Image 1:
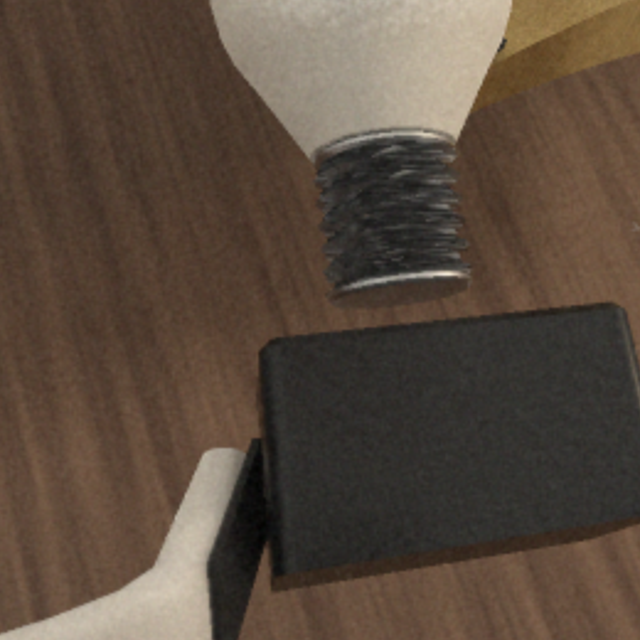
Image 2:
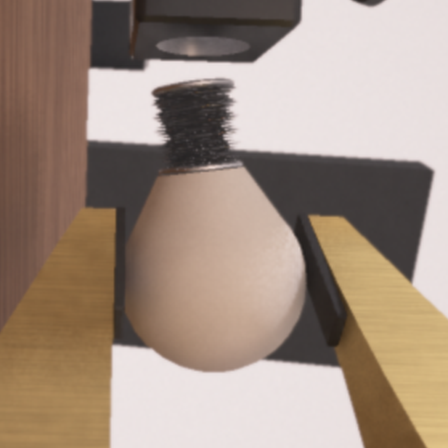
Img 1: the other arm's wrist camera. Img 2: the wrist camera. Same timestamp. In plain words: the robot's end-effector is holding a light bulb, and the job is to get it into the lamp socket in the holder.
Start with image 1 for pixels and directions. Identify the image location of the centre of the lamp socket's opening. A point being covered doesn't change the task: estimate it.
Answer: (419, 355)

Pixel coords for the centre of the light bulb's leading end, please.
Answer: (401, 295)

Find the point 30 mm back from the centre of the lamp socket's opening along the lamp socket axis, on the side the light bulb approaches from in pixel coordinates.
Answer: (384, 109)

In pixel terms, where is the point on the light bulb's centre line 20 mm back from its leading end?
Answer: (380, 127)

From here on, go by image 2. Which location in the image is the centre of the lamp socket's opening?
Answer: (202, 46)

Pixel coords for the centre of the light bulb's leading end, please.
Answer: (192, 85)

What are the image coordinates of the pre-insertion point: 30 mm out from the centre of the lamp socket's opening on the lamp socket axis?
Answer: (195, 201)

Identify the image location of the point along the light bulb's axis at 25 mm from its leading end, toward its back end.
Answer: (204, 211)

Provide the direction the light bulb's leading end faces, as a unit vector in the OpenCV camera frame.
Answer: [-0.11, -0.99, -0.08]

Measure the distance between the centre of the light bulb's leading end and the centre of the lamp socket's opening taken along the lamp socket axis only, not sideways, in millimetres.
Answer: 7.3

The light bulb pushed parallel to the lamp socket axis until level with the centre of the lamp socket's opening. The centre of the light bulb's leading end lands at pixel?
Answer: (193, 47)

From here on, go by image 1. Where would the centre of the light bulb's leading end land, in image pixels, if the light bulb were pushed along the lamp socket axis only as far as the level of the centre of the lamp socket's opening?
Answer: (410, 360)

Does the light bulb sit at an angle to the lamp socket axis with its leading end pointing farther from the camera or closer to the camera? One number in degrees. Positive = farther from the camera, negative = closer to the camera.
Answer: 8.1

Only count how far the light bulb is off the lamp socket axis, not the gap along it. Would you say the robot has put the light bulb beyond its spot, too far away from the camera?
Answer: Yes

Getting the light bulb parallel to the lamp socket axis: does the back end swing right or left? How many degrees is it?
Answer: 1.0° left
